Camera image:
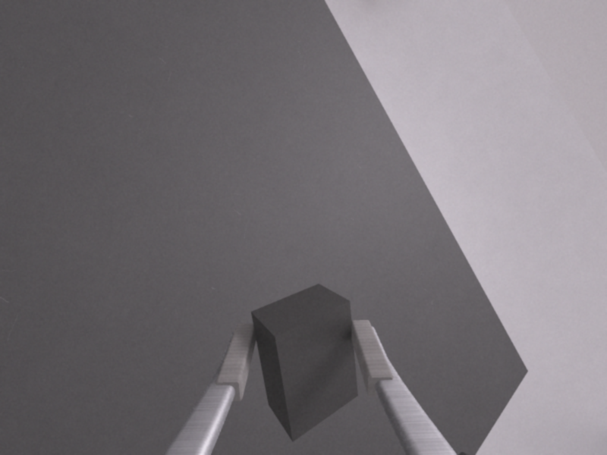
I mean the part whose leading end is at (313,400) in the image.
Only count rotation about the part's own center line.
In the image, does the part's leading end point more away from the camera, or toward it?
Away
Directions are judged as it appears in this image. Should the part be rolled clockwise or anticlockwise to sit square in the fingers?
Clockwise
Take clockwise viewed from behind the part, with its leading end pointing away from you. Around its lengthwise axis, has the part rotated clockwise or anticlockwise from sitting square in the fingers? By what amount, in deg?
Anticlockwise, 31.8°
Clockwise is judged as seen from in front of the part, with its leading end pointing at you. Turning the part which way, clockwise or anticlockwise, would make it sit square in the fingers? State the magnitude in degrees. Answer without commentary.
Anticlockwise, 31.8°
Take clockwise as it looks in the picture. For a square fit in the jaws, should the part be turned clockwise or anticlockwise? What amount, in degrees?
Clockwise, 31.8°
